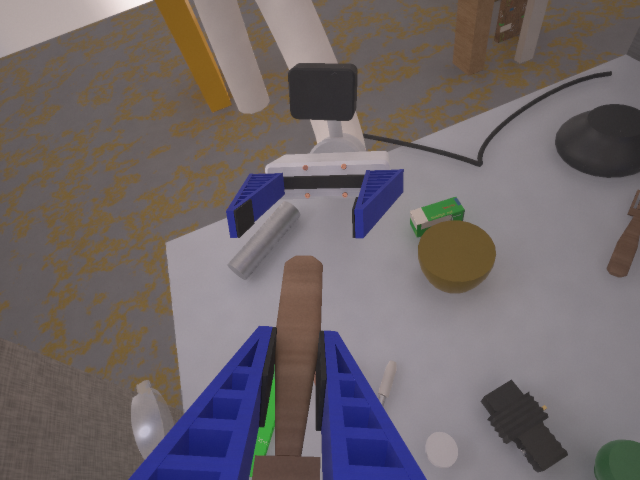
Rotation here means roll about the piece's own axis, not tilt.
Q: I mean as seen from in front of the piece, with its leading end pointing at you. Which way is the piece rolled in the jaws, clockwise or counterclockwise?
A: Clockwise
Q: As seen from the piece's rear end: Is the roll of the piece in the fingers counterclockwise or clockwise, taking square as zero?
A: Counterclockwise
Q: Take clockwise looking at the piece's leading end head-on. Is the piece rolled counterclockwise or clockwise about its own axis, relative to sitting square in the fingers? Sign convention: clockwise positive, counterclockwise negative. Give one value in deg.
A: 6
